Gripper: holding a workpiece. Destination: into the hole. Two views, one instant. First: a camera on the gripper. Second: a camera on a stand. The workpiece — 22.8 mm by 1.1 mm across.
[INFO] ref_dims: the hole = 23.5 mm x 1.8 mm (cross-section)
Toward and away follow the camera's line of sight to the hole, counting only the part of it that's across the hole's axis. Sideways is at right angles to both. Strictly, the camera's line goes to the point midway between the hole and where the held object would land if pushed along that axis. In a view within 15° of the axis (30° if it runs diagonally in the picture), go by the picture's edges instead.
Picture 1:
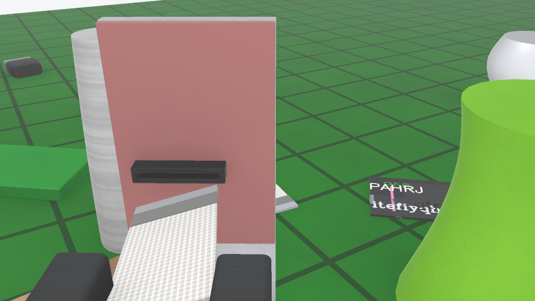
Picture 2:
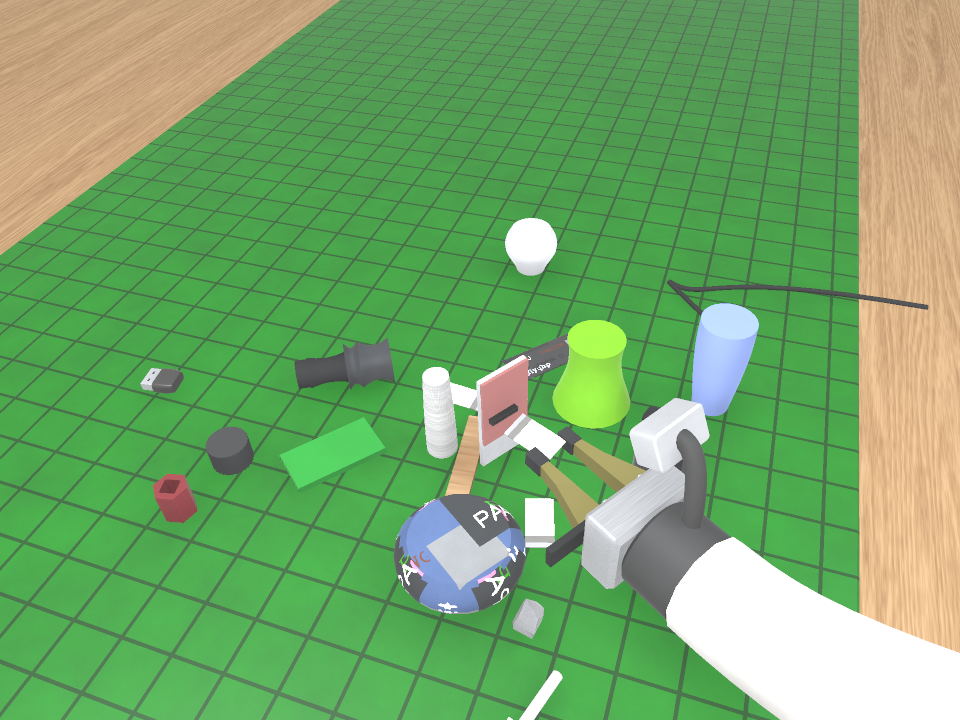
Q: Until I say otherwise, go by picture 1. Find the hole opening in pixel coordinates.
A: (177, 176)

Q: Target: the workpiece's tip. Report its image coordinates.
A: (177, 197)

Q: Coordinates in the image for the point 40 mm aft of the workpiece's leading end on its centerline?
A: (159, 293)

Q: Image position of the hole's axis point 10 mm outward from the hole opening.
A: (170, 194)

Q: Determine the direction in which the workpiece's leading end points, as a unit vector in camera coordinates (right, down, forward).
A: [-0.09, -0.38, 0.92]

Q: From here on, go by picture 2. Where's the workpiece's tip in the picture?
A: (513, 423)

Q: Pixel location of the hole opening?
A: (505, 416)

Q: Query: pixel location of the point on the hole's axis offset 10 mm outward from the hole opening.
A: (513, 423)

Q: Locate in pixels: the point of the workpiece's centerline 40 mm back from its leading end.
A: (551, 448)

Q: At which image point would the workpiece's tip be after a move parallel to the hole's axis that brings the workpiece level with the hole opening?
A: (506, 417)

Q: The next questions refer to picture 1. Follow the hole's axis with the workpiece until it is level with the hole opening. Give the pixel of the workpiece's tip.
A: (182, 182)

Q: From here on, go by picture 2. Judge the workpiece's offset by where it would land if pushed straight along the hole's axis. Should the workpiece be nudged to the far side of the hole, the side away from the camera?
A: No

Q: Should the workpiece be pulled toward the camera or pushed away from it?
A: pulled

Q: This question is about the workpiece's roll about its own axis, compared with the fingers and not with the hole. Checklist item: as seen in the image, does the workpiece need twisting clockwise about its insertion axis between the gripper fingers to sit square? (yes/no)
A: Yes

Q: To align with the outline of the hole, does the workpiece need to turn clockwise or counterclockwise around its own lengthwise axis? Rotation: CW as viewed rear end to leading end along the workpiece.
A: Clockwise

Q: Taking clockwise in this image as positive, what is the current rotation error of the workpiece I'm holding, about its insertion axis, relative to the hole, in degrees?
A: -15°

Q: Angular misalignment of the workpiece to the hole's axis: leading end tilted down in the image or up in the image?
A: Down

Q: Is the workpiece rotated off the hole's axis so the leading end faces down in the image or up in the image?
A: Down
